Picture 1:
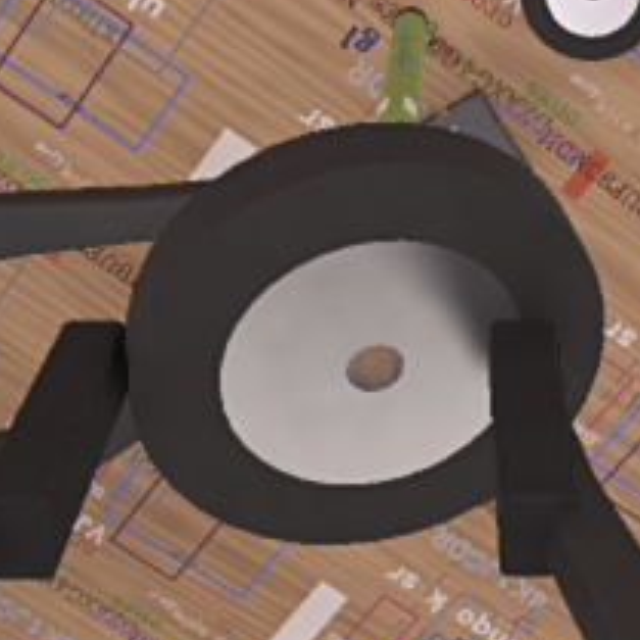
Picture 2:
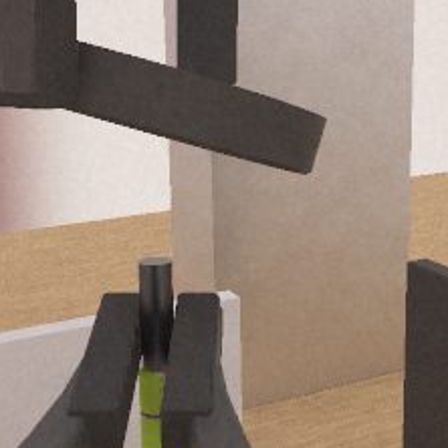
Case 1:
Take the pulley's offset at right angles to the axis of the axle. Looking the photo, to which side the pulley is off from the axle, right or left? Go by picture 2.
Left
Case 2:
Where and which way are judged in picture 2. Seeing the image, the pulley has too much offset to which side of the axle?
The left
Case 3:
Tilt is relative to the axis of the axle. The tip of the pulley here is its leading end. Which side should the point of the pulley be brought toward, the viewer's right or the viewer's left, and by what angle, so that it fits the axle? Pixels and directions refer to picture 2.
The viewer's right, 18°
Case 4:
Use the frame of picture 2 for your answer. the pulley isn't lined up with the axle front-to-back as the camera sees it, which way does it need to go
back, away from the camera
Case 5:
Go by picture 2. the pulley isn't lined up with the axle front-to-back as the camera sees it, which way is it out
forward, toward the camera
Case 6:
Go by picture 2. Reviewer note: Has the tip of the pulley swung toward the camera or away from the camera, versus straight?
The tip has swung 6° toward the camera.
